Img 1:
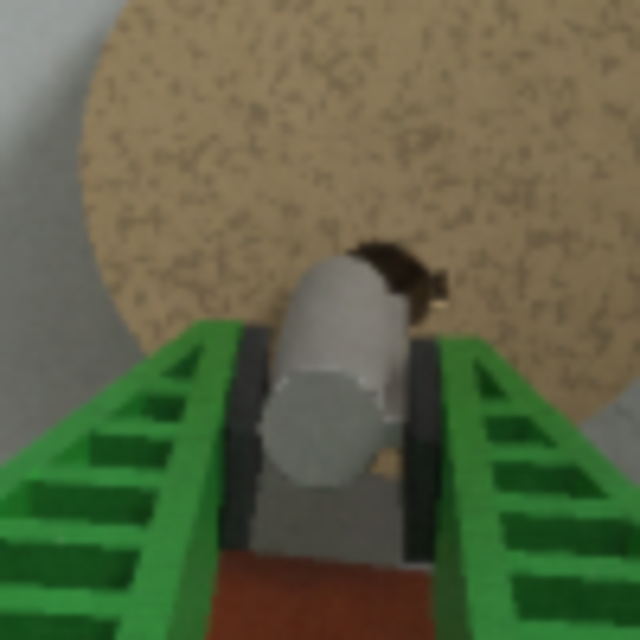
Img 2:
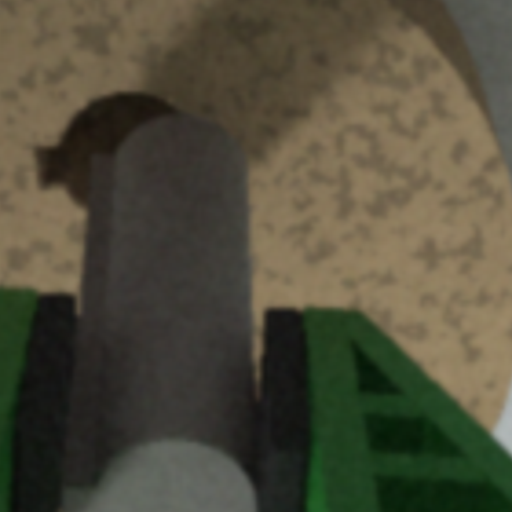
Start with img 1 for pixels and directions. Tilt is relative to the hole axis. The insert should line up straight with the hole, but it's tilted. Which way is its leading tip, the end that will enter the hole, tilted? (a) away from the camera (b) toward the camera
a
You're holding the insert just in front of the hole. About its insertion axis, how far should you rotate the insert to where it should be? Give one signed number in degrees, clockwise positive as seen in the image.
-9°
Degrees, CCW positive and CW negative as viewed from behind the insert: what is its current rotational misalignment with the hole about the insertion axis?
-9°
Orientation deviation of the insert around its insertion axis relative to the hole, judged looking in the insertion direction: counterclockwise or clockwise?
clockwise
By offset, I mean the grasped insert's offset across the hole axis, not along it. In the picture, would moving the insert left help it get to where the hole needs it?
No
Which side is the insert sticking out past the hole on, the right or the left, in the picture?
left
